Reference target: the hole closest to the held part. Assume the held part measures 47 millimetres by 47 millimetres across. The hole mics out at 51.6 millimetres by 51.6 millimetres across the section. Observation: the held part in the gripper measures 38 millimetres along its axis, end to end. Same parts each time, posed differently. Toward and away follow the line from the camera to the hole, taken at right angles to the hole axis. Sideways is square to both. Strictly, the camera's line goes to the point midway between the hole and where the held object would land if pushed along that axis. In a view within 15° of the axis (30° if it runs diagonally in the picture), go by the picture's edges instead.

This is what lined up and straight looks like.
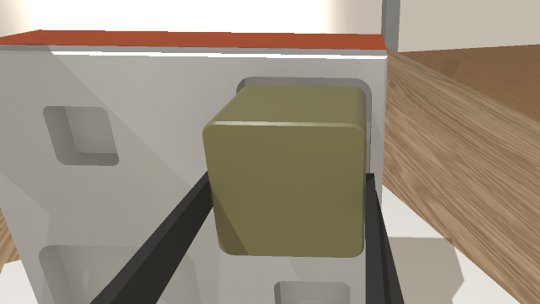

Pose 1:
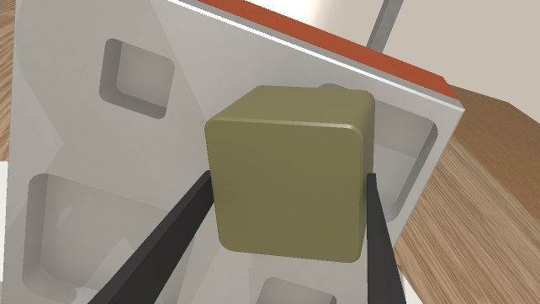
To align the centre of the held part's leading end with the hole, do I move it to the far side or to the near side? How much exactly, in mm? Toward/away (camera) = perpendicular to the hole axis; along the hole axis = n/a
4.4 mm to the far side
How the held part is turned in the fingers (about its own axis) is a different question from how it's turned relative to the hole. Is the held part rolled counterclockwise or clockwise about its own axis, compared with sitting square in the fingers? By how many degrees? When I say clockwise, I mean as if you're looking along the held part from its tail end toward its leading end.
0.1° clockwise
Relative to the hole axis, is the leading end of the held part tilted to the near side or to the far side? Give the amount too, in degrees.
0.6° to the far side
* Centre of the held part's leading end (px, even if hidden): [314, 145]
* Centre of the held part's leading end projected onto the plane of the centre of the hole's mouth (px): [315, 142]

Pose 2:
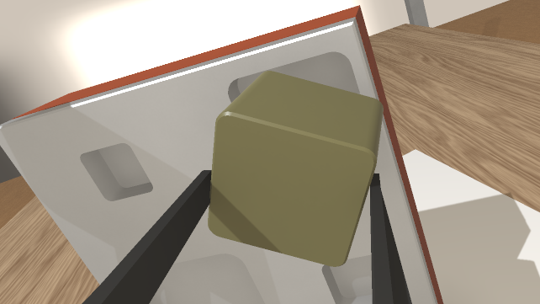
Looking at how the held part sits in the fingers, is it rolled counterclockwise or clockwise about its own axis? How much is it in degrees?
12.9° clockwise
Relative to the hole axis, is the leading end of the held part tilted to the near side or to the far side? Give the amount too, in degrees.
3.7° to the near side
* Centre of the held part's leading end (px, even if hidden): [312, 139]
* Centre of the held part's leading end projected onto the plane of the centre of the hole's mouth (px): [316, 128]

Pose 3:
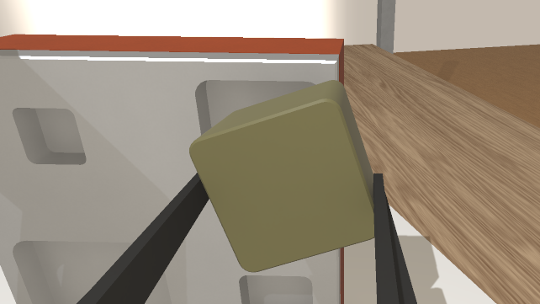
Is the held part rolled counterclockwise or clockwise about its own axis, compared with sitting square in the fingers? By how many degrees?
18.6° counterclockwise
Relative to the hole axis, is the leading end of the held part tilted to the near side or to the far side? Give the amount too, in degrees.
6.8° to the far side
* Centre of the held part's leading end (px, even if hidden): [303, 151]
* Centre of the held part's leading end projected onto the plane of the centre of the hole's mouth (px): [306, 141]

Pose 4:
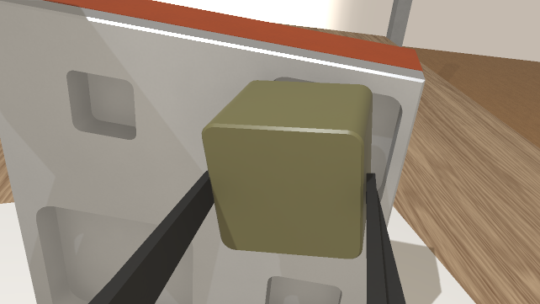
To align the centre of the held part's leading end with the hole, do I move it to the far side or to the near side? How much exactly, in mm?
2.5 mm to the far side
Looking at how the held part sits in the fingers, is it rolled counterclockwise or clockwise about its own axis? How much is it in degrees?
0.2° counterclockwise
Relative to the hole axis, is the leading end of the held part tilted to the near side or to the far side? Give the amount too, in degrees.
3.2° to the near side
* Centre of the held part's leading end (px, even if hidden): [311, 138]
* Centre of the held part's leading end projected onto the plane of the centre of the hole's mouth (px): [312, 136]
